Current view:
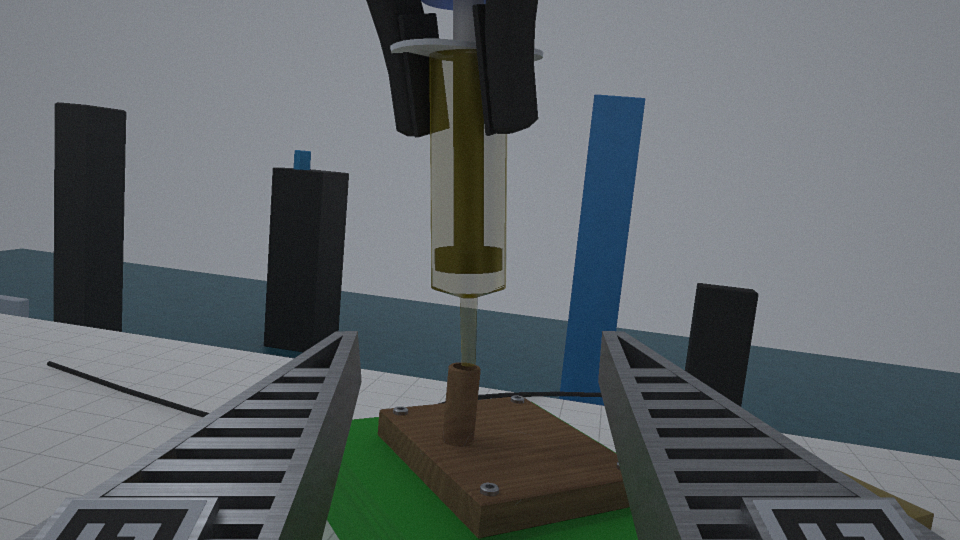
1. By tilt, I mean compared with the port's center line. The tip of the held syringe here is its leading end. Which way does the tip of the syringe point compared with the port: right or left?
Right
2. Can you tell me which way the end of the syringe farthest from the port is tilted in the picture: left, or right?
Left
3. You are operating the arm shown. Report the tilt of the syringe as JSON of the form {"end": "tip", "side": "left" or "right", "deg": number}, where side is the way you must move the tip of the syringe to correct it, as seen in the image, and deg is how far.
{"end": "tip", "side": "left", "deg": 5}
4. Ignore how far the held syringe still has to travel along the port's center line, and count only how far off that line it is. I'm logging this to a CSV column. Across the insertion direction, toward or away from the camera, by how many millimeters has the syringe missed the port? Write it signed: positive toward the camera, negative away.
3
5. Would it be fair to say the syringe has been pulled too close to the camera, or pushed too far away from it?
pulled
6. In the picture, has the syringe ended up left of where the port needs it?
No
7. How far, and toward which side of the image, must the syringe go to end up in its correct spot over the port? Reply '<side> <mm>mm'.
left 1mm
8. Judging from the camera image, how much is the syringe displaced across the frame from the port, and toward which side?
1 mm toward the right
